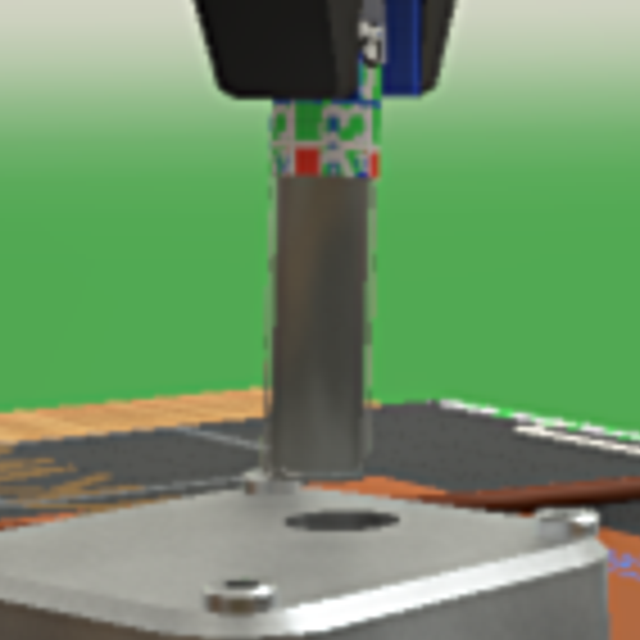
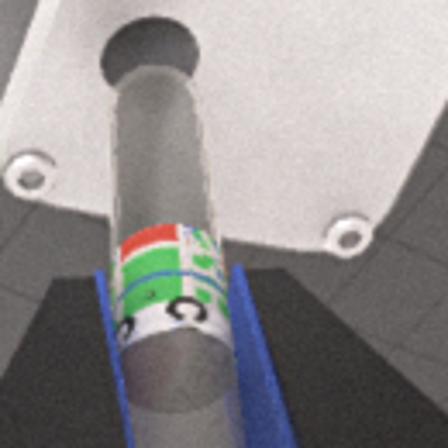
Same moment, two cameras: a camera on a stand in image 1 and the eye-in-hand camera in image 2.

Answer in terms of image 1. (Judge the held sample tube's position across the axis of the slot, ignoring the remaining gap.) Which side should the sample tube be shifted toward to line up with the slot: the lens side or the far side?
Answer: the lens side

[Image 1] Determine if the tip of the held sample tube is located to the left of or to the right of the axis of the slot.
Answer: left

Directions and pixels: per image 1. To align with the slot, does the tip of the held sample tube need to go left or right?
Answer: right

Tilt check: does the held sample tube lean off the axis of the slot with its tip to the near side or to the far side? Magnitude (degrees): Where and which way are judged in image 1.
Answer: near side, 5°

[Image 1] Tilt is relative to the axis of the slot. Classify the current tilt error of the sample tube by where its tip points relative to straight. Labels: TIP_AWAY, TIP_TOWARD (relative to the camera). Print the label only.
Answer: TIP_TOWARD
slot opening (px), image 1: x=341, y=520
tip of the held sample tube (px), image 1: x=314, y=478
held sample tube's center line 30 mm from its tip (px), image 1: x=324, y=154
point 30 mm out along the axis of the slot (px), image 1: x=335, y=195
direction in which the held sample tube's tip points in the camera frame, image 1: [-0.03, 1.00, 0.08]
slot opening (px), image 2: x=150, y=59
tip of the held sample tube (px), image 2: x=153, y=100
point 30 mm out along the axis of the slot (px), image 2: x=197, y=233
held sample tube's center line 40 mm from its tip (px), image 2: x=174, y=358
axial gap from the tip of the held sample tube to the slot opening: 4 mm
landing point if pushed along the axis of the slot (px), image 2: x=148, y=80
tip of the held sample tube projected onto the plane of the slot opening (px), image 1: x=315, y=518

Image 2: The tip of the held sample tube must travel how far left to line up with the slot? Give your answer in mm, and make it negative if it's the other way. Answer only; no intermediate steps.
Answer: -1

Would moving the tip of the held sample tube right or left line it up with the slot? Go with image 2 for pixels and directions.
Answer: right
